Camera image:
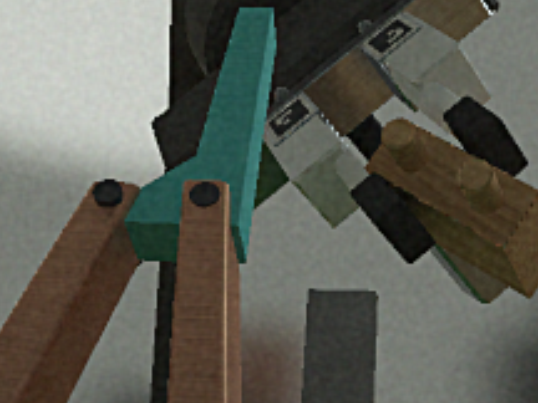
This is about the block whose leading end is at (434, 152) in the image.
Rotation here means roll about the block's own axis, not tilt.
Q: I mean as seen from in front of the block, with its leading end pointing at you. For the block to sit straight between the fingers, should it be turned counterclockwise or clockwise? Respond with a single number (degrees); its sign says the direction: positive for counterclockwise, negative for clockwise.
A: -16.2
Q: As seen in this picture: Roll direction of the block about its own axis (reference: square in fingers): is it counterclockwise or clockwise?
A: Counterclockwise
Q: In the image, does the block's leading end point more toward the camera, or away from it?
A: Toward
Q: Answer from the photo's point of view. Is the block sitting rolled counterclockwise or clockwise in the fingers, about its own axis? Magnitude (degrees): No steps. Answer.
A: Counterclockwise, 16.2 deg
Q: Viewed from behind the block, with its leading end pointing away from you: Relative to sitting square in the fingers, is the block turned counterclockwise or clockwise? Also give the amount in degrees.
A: Clockwise, 16.2 deg
